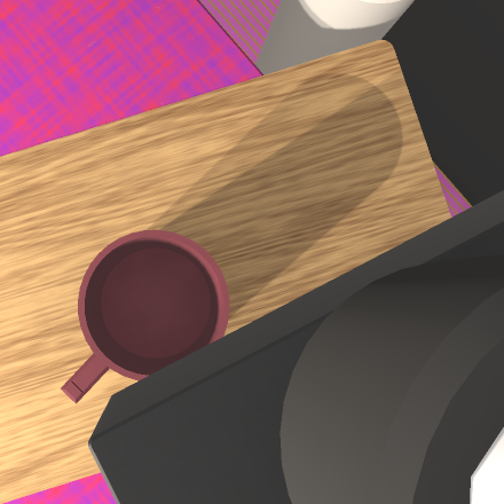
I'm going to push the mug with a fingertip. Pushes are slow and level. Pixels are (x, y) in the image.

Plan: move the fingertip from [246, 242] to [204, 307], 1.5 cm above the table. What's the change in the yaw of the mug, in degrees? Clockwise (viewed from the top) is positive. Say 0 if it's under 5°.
20
